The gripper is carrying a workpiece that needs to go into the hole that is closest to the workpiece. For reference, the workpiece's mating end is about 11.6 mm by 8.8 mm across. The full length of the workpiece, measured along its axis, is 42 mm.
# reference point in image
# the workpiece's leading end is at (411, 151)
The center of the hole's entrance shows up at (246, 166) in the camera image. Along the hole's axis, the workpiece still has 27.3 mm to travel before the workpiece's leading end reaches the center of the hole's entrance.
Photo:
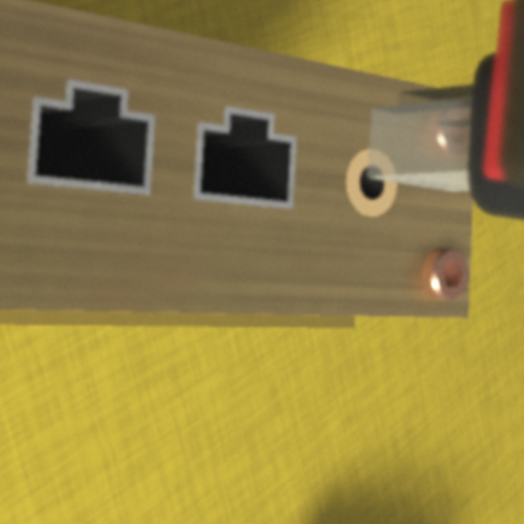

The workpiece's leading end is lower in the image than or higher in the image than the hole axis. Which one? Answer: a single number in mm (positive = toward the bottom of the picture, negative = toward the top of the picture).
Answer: -0.4
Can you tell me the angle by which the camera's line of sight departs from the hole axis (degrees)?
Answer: 38.9
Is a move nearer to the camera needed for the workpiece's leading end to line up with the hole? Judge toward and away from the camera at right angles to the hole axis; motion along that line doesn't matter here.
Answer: no
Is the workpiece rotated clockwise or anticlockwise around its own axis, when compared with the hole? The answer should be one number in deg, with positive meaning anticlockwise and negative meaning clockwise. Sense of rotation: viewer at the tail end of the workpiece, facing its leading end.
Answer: -1.6
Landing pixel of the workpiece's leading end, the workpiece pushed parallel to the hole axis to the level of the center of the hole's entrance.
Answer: (230, 164)
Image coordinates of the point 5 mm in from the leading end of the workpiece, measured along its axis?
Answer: (449, 148)
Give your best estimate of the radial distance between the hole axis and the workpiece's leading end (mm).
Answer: 2.2
